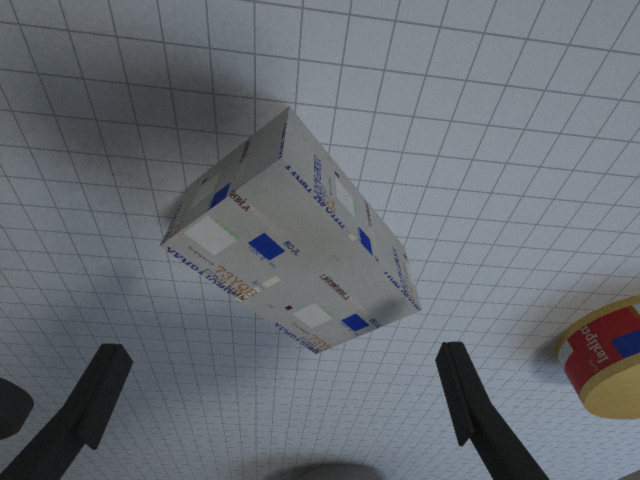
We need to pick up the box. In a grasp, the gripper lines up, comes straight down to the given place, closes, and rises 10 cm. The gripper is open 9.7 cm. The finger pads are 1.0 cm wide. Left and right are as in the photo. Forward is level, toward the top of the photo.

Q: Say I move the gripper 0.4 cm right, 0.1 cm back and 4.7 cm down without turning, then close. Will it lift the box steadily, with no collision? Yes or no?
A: Yes

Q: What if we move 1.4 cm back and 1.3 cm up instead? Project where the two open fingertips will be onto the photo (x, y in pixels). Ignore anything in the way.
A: (128, 413) and (438, 411)

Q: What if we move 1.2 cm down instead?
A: (142, 320) and (429, 319)

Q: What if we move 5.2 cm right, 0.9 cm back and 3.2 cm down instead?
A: (300, 290) and (542, 289)

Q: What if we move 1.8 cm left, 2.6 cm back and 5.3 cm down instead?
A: (153, 280) and (358, 279)

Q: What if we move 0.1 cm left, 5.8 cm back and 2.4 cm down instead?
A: (189, 372) and (395, 371)

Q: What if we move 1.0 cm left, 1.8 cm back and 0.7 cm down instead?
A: (126, 362) and (395, 360)
